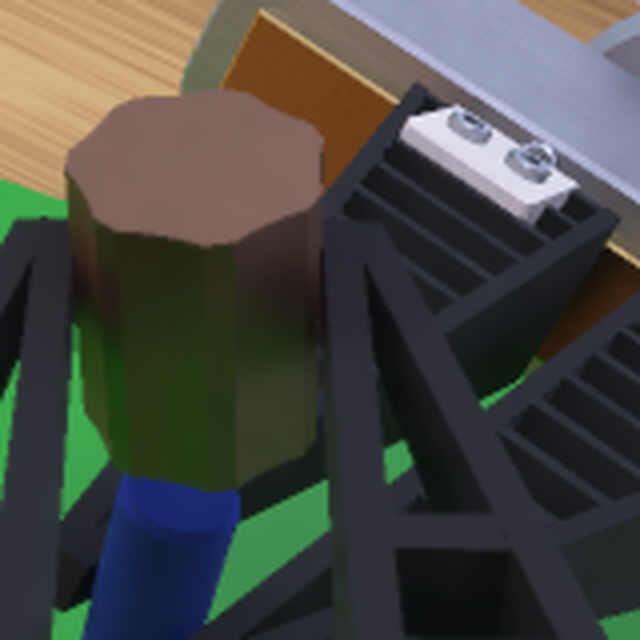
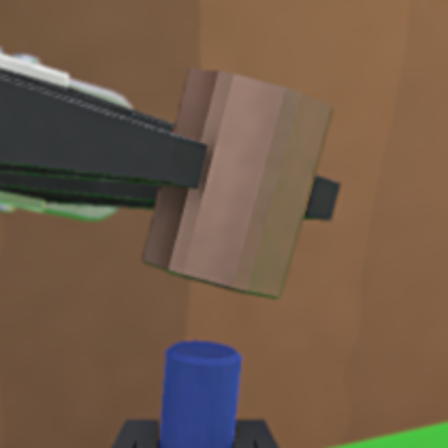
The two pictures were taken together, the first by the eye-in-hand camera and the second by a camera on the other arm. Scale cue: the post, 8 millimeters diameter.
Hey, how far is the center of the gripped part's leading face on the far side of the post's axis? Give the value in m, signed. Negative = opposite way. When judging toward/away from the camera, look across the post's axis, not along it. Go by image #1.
0.0001

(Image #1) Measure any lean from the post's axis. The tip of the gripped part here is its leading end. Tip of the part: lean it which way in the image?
Left

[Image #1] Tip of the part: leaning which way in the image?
Right
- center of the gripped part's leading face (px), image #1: (203, 410)
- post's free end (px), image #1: (182, 491)
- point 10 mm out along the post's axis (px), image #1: (213, 380)
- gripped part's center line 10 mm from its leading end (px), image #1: (200, 286)
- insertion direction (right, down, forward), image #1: [-0.20, 0.74, 0.65]
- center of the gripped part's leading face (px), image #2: (211, 280)
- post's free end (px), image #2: (204, 349)
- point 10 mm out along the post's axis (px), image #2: (212, 253)
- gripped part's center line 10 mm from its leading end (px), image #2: (237, 182)
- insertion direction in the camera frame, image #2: [-0.08, 0.93, 0.37]
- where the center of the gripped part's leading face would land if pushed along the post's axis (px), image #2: (205, 349)
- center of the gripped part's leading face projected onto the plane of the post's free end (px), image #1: (181, 490)
